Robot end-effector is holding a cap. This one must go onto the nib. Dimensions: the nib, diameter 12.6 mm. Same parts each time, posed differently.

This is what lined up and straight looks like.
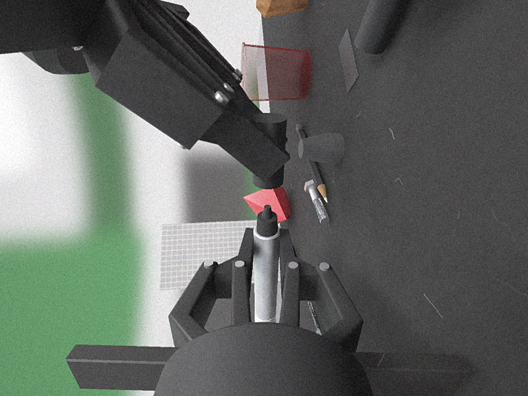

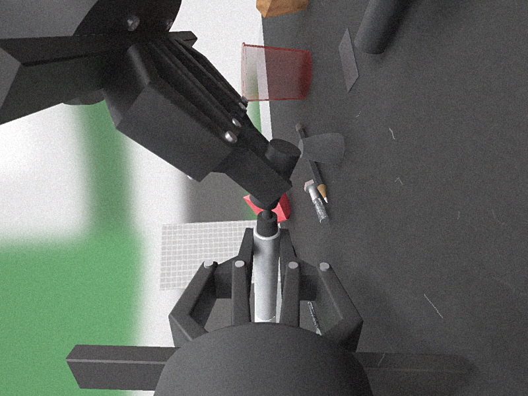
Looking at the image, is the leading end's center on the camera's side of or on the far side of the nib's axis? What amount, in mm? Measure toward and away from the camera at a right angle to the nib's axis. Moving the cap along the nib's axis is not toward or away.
camera's side, 0.2 mm
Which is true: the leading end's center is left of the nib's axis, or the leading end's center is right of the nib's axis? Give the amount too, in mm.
left, 2.4 mm
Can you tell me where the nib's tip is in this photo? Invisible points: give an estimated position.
[267, 206]
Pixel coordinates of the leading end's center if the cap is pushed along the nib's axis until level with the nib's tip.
[263, 206]

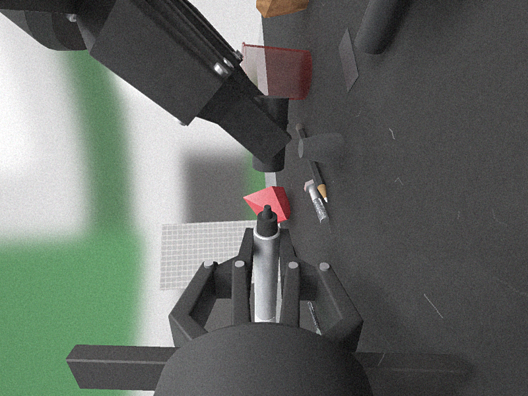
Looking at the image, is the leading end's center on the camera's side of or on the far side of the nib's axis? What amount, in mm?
0.0 mm
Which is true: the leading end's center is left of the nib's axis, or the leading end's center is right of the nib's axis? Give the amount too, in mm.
left, 0.1 mm
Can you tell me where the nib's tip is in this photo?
[267, 206]
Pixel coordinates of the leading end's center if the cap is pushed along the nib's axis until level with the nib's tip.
[267, 206]

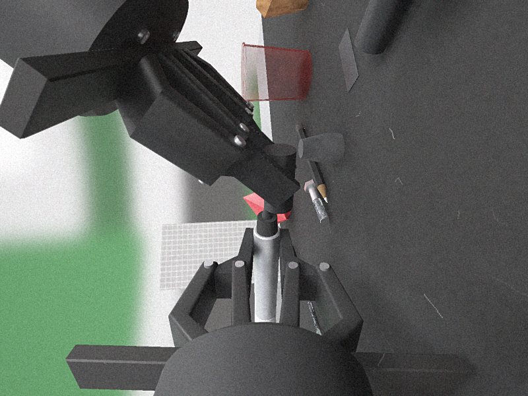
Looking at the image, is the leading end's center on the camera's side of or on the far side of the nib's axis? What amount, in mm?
far side, 0.5 mm
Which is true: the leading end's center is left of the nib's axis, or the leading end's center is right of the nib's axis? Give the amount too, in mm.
right, 5.9 mm
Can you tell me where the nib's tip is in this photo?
[267, 206]
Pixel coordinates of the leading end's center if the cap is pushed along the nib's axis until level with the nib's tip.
[278, 206]

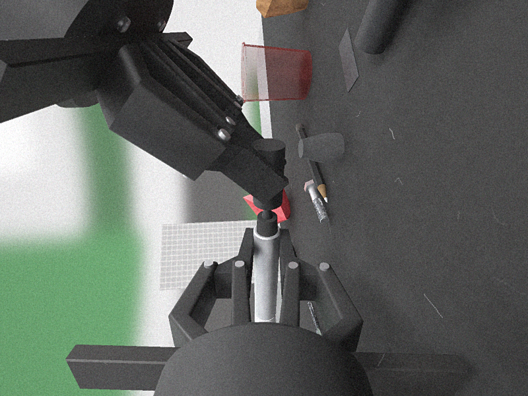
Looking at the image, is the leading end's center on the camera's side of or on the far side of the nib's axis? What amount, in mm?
camera's side, 0.1 mm
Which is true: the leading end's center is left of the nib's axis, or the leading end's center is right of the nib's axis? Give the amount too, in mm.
0.0 mm
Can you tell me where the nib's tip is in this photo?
[267, 206]
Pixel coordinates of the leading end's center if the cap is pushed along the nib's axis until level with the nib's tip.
[267, 206]

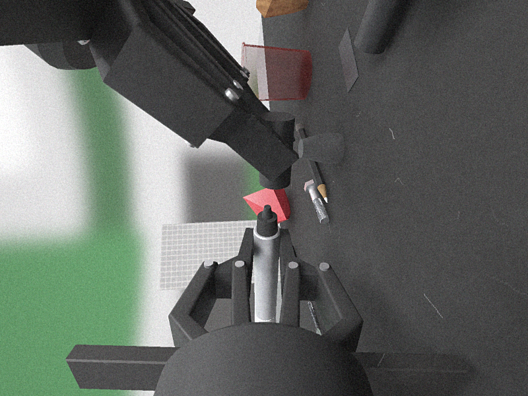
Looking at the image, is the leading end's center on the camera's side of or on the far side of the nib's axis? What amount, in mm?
camera's side, 2.1 mm
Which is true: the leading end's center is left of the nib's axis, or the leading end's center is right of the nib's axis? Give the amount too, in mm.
right, 3.4 mm
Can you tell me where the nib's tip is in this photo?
[267, 206]
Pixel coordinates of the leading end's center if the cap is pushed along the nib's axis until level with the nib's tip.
[273, 208]

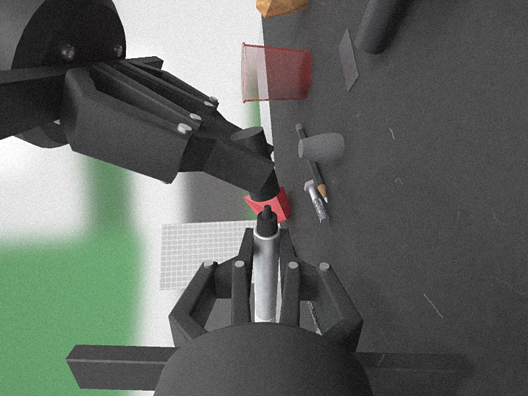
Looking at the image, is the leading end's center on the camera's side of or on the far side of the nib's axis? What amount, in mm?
camera's side, 3.2 mm
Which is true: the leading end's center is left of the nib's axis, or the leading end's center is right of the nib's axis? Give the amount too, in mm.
left, 1.3 mm
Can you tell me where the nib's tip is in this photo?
[267, 206]
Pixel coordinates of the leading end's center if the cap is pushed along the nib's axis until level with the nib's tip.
[265, 209]

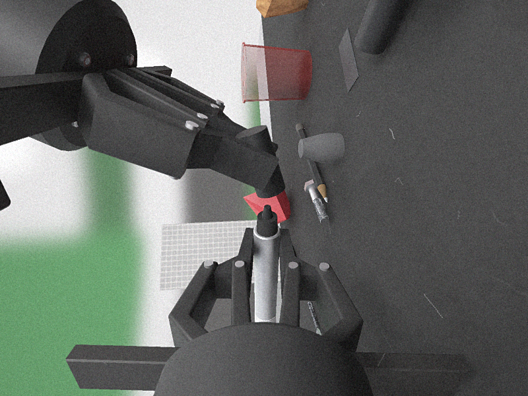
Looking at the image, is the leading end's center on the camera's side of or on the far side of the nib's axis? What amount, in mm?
far side, 0.7 mm
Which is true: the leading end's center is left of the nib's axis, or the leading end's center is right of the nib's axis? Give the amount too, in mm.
right, 1.8 mm
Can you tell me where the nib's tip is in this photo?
[267, 206]
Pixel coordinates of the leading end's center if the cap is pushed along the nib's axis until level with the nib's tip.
[270, 205]
